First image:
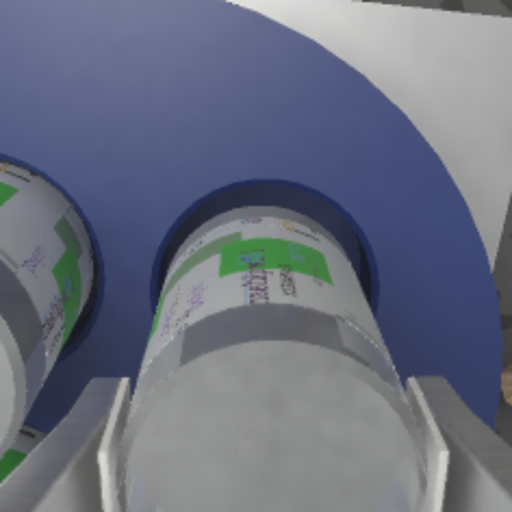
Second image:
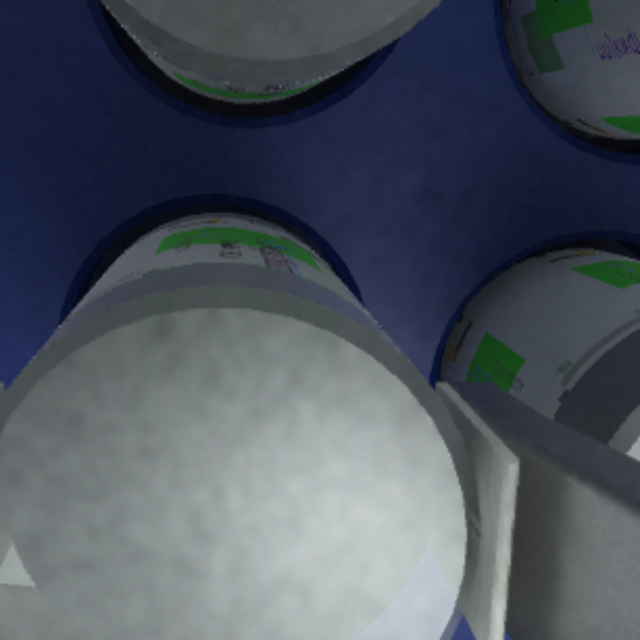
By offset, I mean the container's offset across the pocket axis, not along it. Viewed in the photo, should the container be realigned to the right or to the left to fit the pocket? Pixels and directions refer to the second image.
Left

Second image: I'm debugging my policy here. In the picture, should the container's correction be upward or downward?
Downward

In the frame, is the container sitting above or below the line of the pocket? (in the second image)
Above
